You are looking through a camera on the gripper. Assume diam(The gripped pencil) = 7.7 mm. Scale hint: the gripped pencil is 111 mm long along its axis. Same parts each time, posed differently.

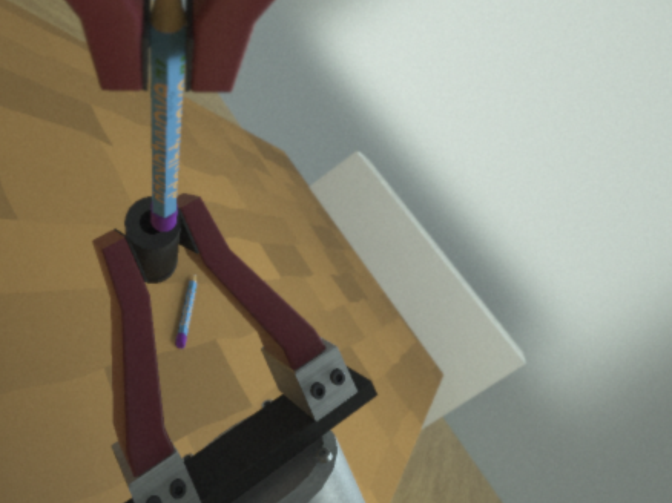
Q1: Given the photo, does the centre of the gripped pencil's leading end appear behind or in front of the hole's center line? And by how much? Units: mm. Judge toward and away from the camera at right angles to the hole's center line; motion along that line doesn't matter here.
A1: in front, 2.6 mm
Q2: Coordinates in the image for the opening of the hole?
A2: x=152, y=222

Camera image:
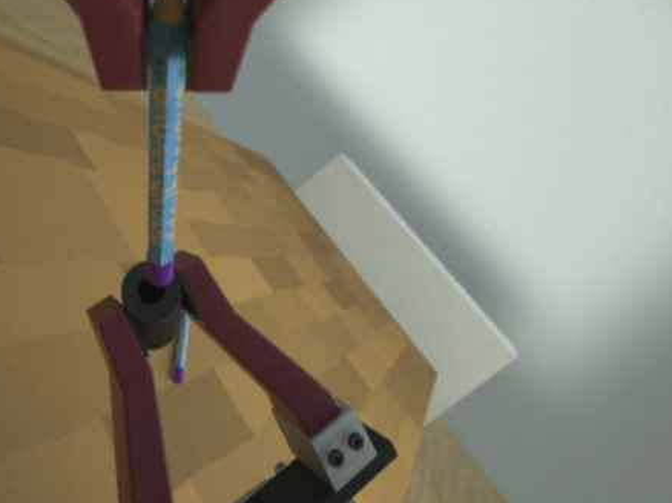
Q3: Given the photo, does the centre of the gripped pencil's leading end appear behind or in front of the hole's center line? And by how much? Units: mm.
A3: behind, 1.6 mm
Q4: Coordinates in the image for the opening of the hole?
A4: x=151, y=289

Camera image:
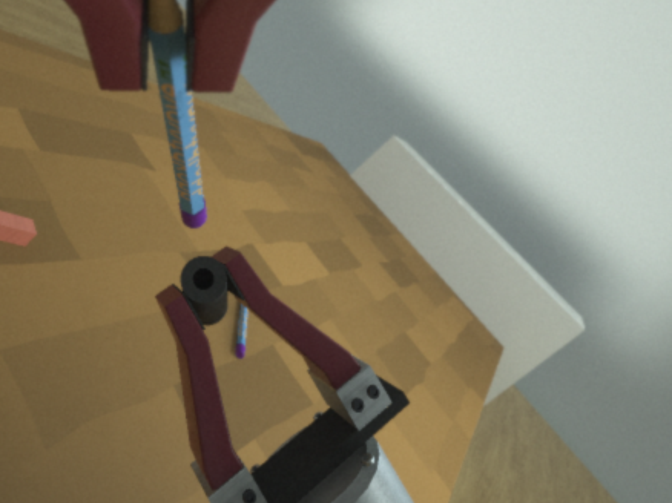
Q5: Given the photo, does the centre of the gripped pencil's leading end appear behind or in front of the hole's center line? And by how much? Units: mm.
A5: 0.0 mm
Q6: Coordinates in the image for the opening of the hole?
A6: x=203, y=278

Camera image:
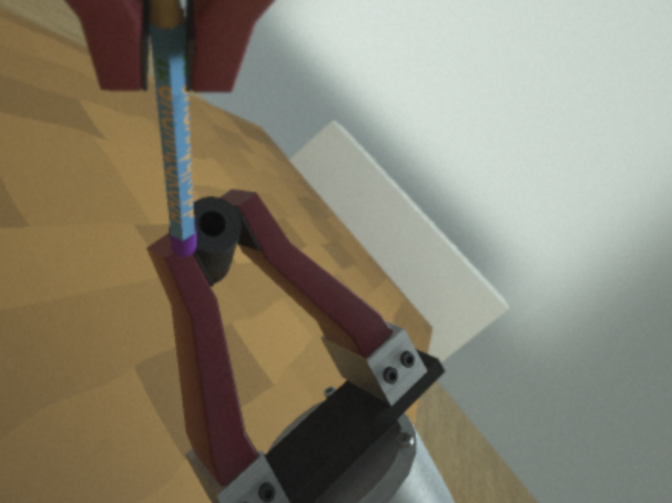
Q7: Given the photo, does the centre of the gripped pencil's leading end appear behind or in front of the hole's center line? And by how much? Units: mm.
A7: in front, 8.6 mm
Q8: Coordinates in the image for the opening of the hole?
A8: x=212, y=223

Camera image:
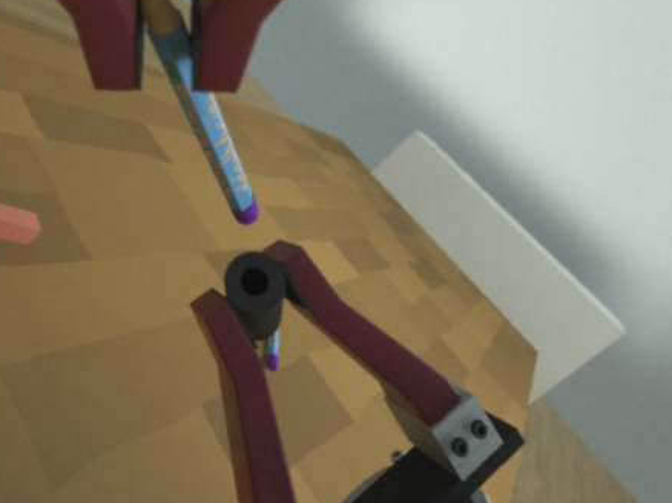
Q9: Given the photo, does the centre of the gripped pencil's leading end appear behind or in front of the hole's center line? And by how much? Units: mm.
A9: behind, 18.3 mm
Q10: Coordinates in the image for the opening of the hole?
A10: x=254, y=281

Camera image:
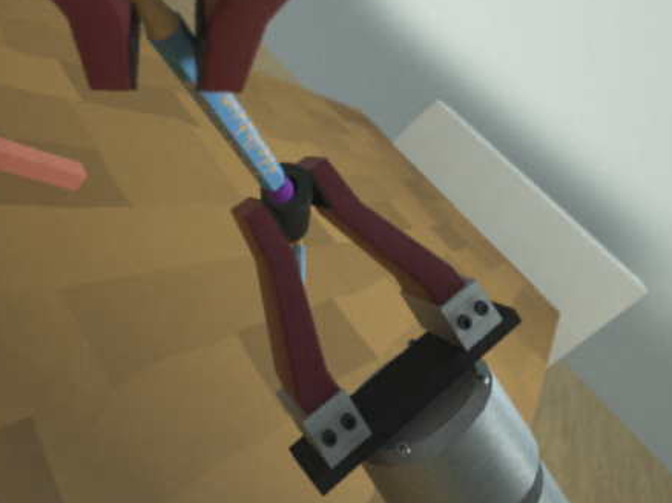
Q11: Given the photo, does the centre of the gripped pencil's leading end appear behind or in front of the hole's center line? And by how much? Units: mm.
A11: in front, 11.6 mm
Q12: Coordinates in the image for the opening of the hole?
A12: x=286, y=185
